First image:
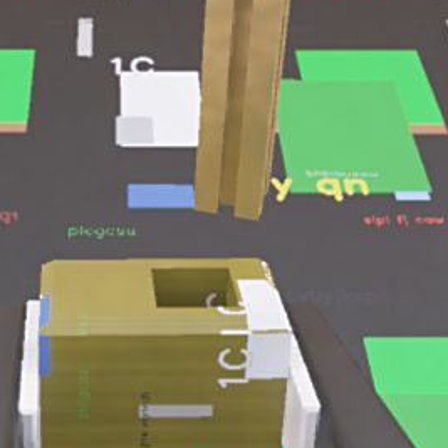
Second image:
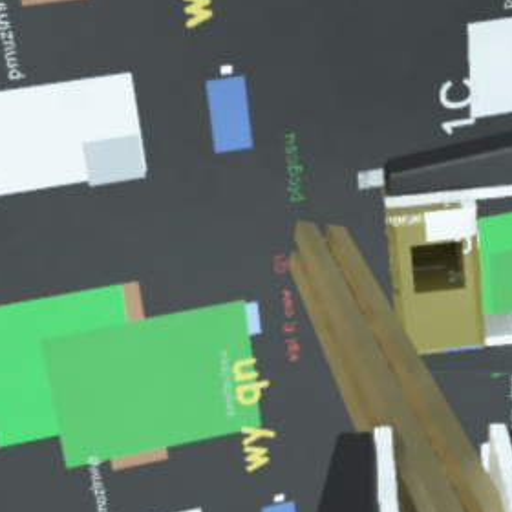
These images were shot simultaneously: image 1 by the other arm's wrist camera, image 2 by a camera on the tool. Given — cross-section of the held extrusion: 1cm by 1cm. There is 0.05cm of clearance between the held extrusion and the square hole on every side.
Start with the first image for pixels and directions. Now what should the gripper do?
Tilt the held extrusion's tail end 10° away from the viewer, pivoting on its tip. Turn it 18° anticlockwise, as seen from its tail end. Move the held extrusion 4.8 mm to the left and 25.8 mm toward the viewer. Then guide it straight in.
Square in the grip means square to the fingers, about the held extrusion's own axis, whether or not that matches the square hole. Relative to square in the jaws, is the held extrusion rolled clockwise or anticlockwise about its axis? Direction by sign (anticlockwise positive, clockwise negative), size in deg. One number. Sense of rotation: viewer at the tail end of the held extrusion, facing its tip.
-14
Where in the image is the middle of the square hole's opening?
(193, 287)
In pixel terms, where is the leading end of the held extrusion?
(232, 197)
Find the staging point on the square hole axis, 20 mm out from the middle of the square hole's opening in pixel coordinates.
(200, 149)
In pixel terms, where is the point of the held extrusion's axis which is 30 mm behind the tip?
(247, 20)
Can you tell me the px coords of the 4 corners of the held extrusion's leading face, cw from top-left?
(207, 174), (269, 184), (258, 220), (193, 209)
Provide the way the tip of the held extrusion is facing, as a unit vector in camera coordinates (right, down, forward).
[0.01, 0.81, 0.59]
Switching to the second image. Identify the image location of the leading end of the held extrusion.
(316, 246)
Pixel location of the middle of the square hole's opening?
(438, 267)
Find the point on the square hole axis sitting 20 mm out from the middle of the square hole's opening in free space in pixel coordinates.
(446, 305)
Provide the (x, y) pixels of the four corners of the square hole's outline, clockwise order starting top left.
(410, 246), (462, 240), (465, 288), (414, 293)
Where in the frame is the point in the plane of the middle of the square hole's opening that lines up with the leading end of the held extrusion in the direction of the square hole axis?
(316, 242)
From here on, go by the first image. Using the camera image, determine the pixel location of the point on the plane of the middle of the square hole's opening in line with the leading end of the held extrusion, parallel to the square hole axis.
(231, 208)
